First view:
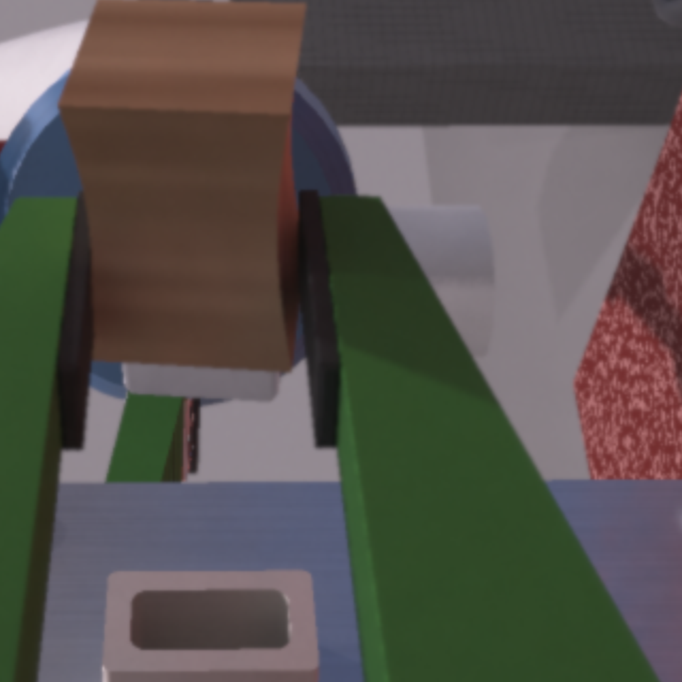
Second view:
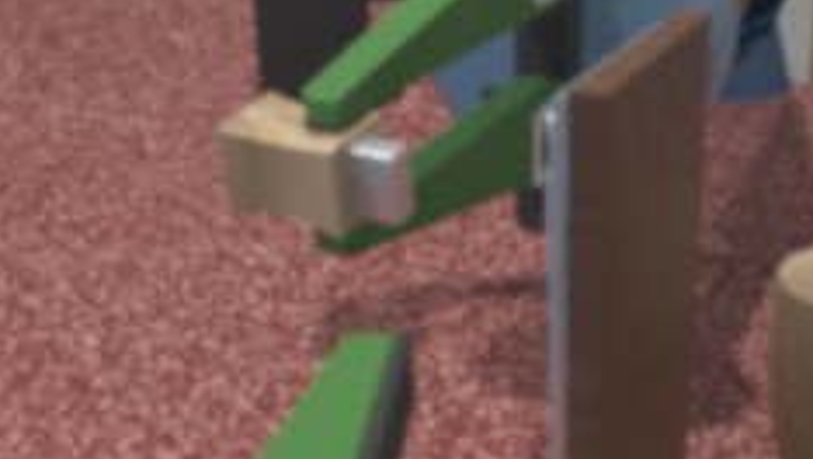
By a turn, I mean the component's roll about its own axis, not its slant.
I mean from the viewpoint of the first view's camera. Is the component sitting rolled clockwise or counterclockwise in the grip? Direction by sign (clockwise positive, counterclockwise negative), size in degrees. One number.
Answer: 8
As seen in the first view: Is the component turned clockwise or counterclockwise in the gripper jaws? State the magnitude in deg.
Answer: 8 degrees clockwise
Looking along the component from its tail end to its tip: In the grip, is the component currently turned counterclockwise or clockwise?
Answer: clockwise
